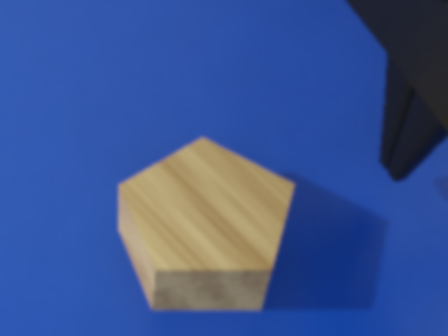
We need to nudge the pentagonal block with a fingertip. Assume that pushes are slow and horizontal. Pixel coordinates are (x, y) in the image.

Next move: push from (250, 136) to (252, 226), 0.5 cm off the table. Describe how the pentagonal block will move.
It slides, and turns clockwise by about 30° (seen from above).
